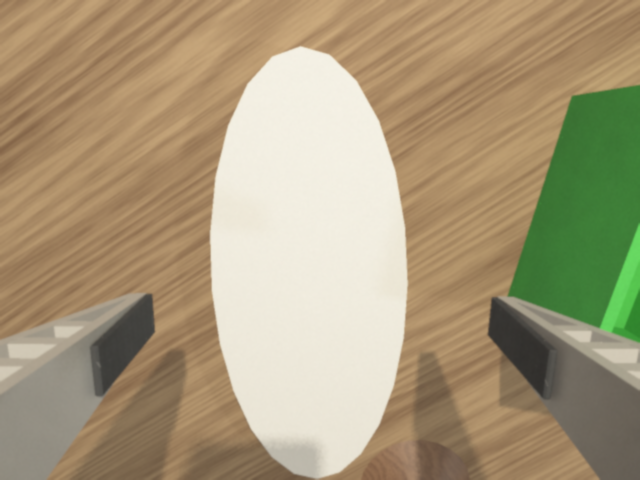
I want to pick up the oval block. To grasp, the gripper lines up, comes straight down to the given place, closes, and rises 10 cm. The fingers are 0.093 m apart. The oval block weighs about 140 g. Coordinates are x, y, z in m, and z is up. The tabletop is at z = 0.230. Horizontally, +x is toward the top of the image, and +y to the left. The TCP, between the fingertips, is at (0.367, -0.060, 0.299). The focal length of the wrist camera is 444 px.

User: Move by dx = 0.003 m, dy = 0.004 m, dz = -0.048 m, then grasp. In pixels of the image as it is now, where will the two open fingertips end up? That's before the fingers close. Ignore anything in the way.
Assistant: (187, 256) and (430, 259)

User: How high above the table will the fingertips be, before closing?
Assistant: 0.021 m

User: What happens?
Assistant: The fingers miss it, and close on air.

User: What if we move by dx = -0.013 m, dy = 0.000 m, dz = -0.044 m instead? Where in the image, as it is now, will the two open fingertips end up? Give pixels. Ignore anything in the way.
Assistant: (198, 300) and (442, 303)

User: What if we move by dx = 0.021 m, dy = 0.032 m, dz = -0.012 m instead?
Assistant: (53, 230) and (371, 234)

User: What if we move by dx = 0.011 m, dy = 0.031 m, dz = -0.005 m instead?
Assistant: (46, 271) and (376, 274)

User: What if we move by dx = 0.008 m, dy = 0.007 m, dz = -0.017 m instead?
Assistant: (149, 267) and (449, 270)

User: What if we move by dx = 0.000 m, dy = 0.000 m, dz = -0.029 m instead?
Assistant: (184, 279) and (456, 282)

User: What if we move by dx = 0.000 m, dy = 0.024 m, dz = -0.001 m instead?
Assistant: (68, 312) and (403, 315)

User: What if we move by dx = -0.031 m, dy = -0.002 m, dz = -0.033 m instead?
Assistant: (197, 357) and (451, 359)
